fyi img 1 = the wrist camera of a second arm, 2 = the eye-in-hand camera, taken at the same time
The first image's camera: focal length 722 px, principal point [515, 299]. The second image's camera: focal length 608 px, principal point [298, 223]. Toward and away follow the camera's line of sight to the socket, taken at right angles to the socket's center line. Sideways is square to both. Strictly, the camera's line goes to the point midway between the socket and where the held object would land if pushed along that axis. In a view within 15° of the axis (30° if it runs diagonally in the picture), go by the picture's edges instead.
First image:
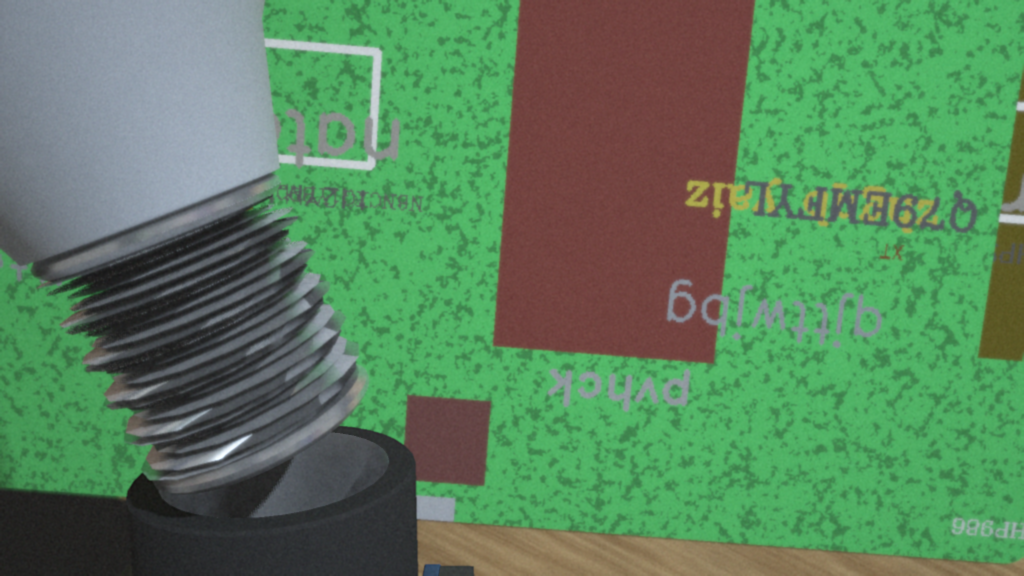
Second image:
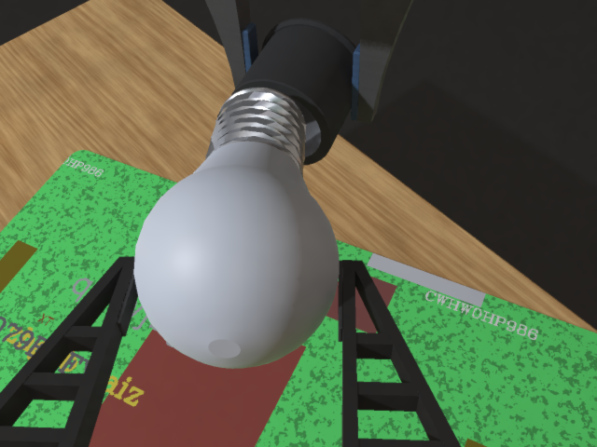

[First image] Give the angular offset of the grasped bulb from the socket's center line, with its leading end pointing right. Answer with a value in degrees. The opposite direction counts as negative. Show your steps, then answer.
Leading end at [267, 428]
30 mm back along its center line: [139, 176]
If it were straight, that would be at [252, 157]
The difference has a component of 113.9 px left
At about 10.51 px/mm, that's 113.9 / 10.51 = 10.8 mm
Its rear end leans asin(10.8 / 30) = 21° that way, so its leading end points right
=> 21
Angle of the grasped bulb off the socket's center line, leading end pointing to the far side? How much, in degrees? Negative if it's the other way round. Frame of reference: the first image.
2
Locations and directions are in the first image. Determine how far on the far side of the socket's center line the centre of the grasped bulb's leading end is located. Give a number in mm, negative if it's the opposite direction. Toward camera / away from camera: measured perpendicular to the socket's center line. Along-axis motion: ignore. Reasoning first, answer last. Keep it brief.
The first image: leading end at [267, 428], socket at [278, 468]
The second image: leading end at [261, 124], socket at [279, 126]
Let g be the gap along the axis, d the offset away from the first image's camera, and s the offset to the right in the first image
s ≈ -1.0 mm
In the first image it looks 4.6 mm out along the axis: 0.93 g + 0.36 d = 4.6
In the second image it looks -4.5 mm across the axis (right is positive): 0.72 d - 0.69 s = -4.5
Solving: g = 7.7 mm, d = -7.2 mm
=> -7.2
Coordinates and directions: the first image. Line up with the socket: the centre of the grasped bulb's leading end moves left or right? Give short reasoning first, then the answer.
Leading end at [267, 428], socket at [278, 468]
Gap along the axis ≈ 7.7 mm
Pushed straight in, it lands at [271, 492]
Its miss has a component of 8.8 px left
Scale that way ≈ 8.88 px/mm
Offset = 8.8 / 8.88 = 1.0 mm
=> Right
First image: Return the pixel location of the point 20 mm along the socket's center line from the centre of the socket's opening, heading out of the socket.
[270, 309]
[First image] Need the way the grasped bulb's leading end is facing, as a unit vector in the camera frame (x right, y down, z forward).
[0.33, 0.90, 0.29]
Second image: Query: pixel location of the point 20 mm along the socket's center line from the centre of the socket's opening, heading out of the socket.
[251, 172]
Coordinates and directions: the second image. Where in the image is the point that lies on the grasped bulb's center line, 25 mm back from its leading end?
[252, 180]
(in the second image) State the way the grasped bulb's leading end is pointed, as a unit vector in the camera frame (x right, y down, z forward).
[0.05, -0.69, 0.72]
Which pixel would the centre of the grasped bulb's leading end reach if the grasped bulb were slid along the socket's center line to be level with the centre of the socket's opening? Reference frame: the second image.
[272, 107]
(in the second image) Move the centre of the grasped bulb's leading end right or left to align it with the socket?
Right
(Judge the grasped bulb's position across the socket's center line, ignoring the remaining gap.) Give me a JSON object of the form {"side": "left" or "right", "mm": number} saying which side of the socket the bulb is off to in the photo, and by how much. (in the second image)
{"side": "left", "mm": 4.5}
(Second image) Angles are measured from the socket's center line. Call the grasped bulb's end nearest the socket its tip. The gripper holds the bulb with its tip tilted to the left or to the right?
The tip is tilted to the left.
